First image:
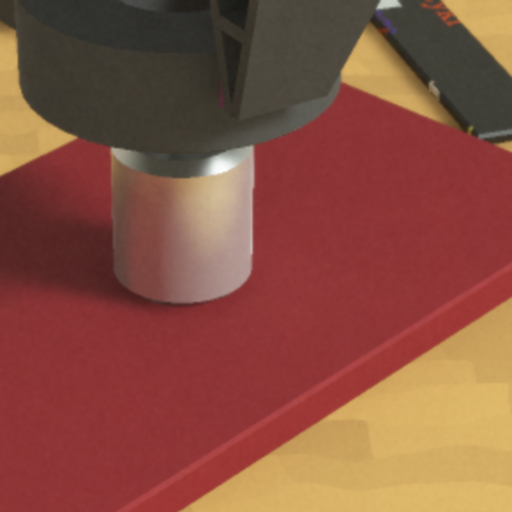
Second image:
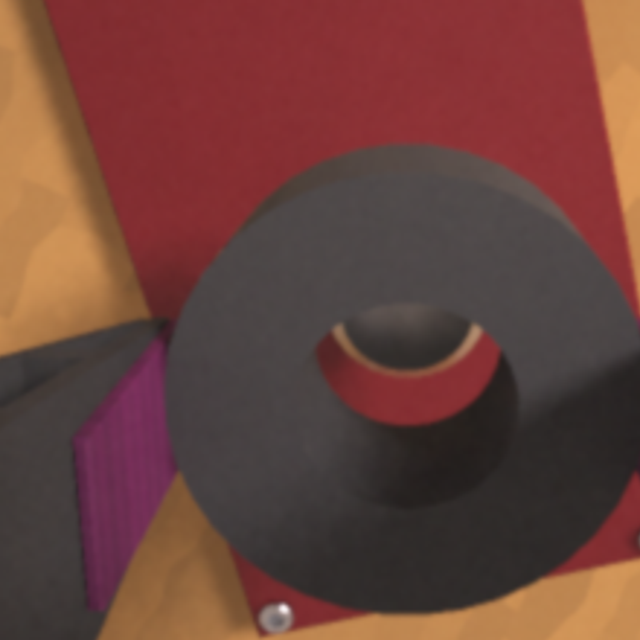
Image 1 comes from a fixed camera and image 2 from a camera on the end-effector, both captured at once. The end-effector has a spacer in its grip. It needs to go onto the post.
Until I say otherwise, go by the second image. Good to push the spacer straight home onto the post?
Yes. It's lined up and straight, so guide it straight on.
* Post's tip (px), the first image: (181, 131)
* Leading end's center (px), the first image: (180, 76)
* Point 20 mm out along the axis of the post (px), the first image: (180, 18)
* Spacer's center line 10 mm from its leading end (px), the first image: (179, 19)
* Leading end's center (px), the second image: (407, 340)
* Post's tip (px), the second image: (407, 308)
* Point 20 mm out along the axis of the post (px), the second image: (407, 376)
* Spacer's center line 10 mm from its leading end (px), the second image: (407, 378)
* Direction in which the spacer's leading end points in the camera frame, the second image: [0.00, -0.21, 0.98]
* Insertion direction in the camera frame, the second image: [0.00, -0.21, 0.98]
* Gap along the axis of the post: 10 mm
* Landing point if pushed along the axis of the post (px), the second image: (407, 310)
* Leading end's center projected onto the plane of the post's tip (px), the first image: (180, 132)
